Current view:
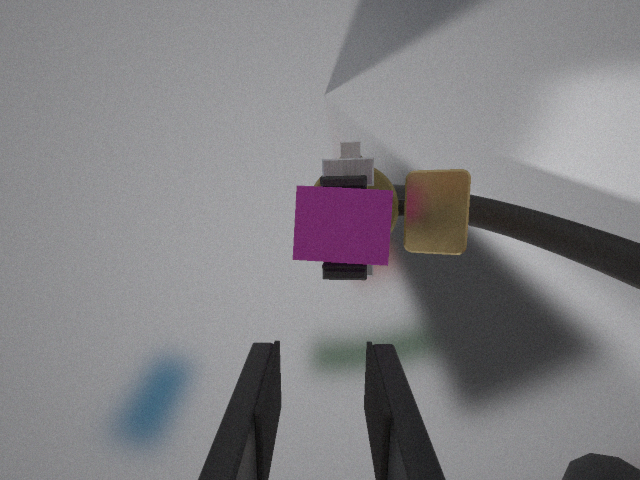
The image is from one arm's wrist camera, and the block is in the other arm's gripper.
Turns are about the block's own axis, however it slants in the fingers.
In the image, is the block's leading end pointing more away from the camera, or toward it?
toward
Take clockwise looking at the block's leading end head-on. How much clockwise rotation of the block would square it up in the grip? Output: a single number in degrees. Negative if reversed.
-4
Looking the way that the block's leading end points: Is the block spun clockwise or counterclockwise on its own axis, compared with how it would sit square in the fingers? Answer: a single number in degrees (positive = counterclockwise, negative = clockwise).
4
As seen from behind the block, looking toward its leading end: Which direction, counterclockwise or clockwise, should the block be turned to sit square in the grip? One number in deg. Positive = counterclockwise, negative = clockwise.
-4
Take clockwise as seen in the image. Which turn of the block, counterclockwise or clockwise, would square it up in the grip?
counterclockwise
